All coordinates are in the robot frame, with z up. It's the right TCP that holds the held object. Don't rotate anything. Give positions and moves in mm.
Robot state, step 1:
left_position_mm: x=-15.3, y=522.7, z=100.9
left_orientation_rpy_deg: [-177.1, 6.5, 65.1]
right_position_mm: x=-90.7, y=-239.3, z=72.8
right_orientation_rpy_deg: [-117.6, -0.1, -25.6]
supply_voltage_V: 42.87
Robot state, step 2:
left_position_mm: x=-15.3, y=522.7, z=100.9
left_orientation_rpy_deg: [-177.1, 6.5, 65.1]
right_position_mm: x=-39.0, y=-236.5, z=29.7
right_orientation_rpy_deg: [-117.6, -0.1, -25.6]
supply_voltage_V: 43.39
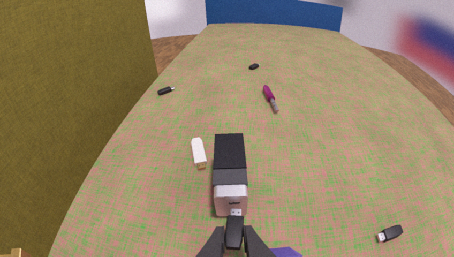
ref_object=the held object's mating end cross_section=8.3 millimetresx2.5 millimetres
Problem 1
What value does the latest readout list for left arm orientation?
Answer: [-177.1, 6.5, 65.1]

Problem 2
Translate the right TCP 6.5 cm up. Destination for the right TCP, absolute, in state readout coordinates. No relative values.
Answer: x=-39.0, y=-236.5, z=94.7
